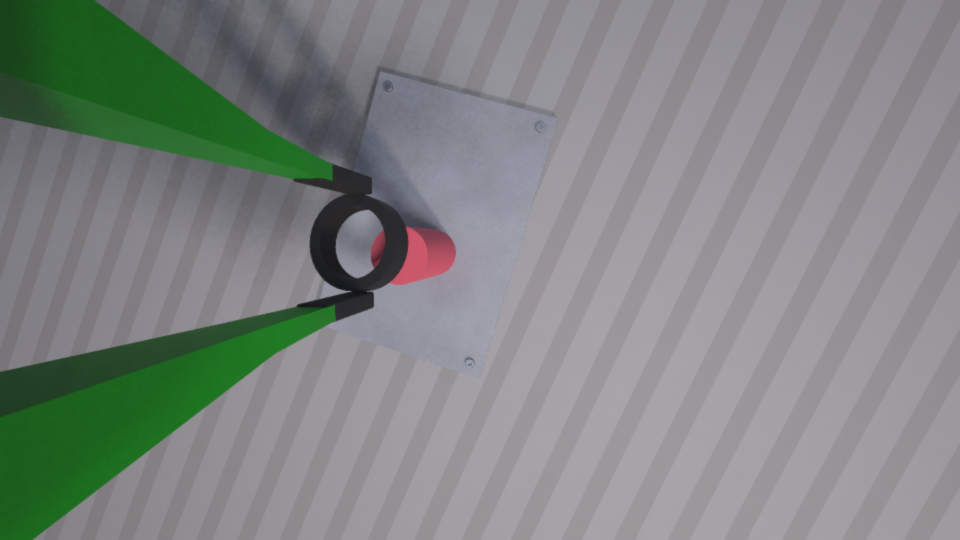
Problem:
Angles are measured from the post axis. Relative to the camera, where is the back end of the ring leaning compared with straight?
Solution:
Away from the camera
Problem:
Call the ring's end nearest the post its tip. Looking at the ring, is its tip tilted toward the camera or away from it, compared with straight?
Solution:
toward
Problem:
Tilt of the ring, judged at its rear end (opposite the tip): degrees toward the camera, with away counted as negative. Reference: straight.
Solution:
-8°
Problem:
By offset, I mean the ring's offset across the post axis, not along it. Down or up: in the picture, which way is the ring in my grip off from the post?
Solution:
up
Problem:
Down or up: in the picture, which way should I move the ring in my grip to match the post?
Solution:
down
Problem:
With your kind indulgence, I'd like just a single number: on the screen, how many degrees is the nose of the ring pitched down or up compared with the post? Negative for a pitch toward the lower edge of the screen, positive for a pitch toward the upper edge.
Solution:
-6°
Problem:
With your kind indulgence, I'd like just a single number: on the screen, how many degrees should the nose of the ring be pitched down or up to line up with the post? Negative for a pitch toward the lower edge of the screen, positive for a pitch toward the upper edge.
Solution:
+6°
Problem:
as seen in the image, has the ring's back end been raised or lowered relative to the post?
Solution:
it's been raised.
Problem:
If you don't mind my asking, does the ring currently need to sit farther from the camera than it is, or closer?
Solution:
closer
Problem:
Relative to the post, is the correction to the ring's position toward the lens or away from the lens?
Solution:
Toward the lens
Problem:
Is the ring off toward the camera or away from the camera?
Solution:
away from the camera
